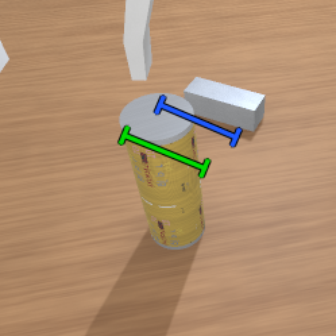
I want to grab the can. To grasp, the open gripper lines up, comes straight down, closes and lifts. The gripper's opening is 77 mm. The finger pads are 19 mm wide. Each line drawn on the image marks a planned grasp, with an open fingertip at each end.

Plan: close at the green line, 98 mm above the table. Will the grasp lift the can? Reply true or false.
true
